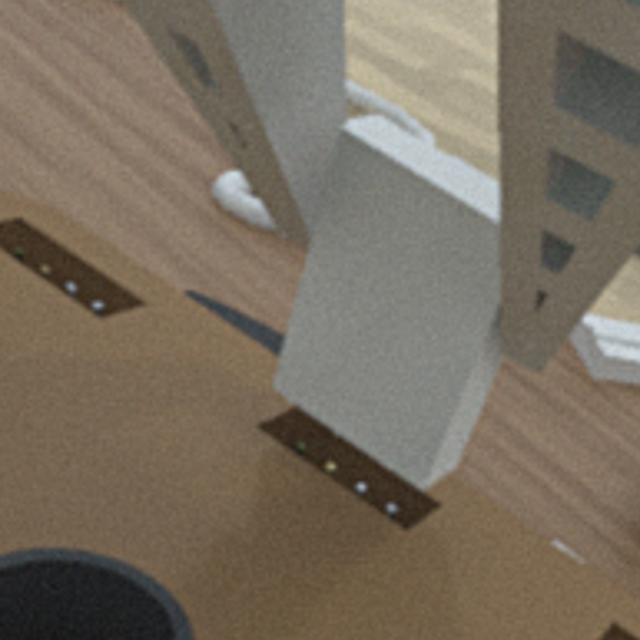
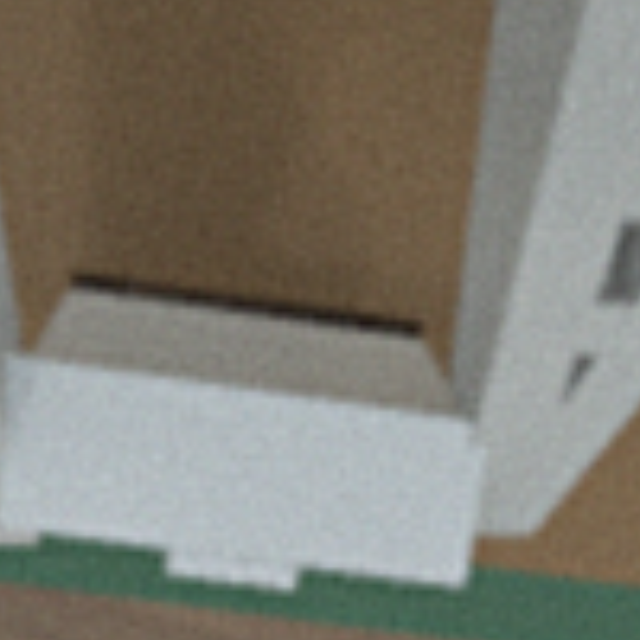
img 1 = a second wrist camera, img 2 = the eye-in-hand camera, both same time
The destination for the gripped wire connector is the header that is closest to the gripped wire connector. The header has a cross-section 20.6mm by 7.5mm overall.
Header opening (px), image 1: (349, 465)
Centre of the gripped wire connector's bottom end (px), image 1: (363, 430)
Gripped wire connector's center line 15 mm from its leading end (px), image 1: (407, 305)
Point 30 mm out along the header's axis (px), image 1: (440, 204)
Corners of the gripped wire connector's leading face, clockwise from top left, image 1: (271, 390), (309, 372), (454, 470), (421, 492)
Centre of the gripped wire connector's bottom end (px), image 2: (240, 377)
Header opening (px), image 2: (242, 364)
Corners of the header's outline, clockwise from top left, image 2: (72, 270), (424, 321), (404, 453), (62, 406)
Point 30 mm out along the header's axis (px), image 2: (245, 464)
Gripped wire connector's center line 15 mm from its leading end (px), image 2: (241, 423)
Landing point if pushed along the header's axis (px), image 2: (239, 364)
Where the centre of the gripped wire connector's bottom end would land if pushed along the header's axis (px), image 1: (350, 466)
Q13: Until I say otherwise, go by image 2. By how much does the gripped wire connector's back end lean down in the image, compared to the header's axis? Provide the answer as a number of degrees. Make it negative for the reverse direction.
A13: 0
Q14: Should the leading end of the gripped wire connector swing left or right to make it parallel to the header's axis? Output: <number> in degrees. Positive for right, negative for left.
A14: 0
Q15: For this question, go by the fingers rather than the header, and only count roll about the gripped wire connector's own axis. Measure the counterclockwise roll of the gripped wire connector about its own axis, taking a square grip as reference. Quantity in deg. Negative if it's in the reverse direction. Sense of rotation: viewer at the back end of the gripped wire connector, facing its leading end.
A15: -8
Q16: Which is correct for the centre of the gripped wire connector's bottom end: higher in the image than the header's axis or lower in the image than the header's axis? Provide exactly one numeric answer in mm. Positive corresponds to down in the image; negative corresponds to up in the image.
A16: 0.0
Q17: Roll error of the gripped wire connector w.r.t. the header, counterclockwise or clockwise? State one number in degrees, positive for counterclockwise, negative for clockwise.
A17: 0
